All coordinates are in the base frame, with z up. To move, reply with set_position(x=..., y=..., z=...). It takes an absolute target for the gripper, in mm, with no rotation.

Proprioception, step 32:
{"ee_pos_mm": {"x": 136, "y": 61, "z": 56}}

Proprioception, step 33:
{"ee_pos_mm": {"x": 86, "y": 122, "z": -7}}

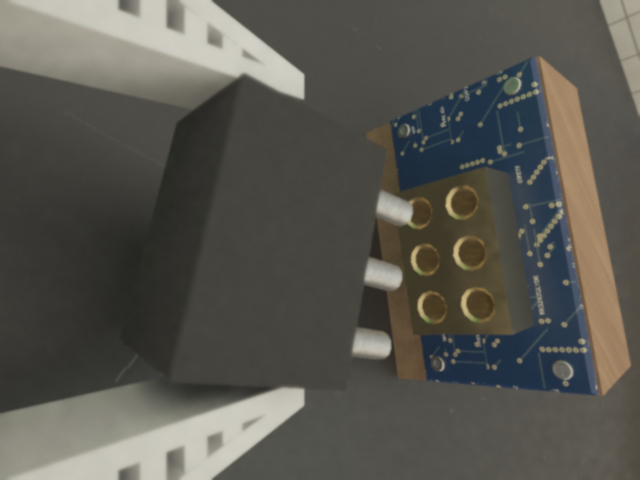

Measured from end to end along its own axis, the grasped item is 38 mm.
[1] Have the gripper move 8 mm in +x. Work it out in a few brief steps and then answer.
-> Now at {"x": 86, "y": 122, "z": -7}
Move by {"x": 8, "y": 0, "z": 0}
x: 86 + 8 = 94
y: 122 + 0 = 122
z: -7 + 0 = -7
=> set_position(x=94, y=122, z=-7)
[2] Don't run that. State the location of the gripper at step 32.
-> {"x": 136, "y": 61, "z": 56}
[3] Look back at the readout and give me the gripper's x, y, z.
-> {"x": 86, "y": 122, "z": -7}
